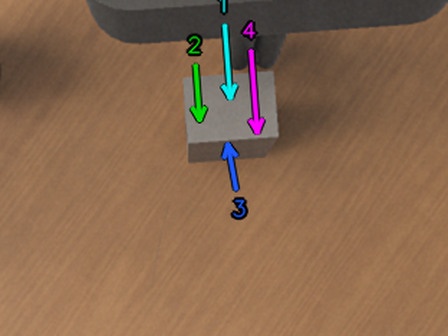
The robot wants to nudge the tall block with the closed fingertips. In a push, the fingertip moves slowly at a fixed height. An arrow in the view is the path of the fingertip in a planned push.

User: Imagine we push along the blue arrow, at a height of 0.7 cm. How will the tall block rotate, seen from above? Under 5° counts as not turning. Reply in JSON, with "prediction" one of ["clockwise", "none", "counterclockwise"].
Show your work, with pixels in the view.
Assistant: The push goes from (236, 189) to (227, 144).
In the view, it goes mostly up.
The center of mass is at (227, 120). Projected to the push's height, it's at (225, 130).
The push's line passes through the center of mass.
Pushing up, through the center of mass, slides it with almost no turn.
Answer: {"prediction": "none"}
